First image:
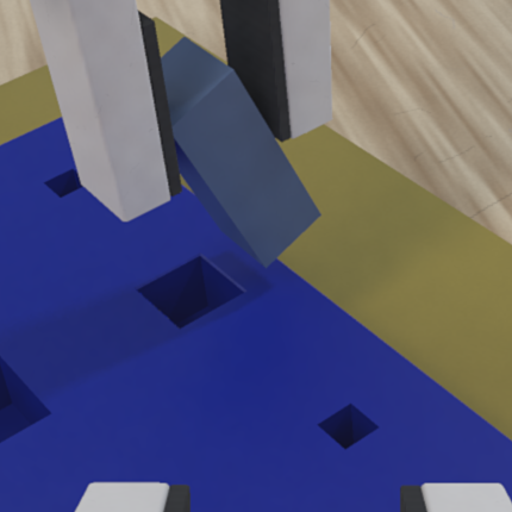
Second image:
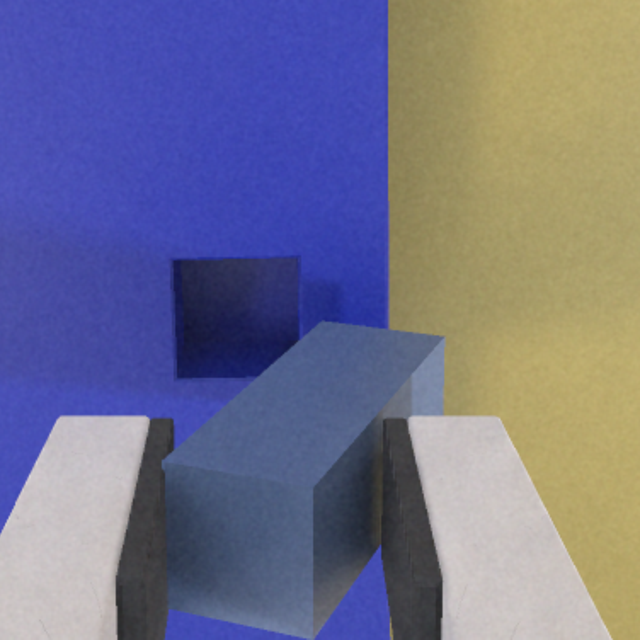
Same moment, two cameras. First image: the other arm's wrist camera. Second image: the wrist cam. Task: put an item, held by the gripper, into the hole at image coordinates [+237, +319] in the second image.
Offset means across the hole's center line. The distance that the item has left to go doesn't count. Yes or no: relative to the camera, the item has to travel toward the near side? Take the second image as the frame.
Yes
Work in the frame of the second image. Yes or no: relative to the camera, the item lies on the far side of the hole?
Yes
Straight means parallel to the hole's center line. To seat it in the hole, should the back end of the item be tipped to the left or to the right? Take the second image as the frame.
right
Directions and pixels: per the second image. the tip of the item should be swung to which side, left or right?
left
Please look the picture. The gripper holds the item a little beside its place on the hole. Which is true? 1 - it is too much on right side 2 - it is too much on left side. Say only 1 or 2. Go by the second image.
1
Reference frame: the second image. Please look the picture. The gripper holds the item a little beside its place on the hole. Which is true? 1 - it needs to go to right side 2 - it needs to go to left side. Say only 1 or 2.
2
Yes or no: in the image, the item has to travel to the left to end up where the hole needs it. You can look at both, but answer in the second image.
Yes
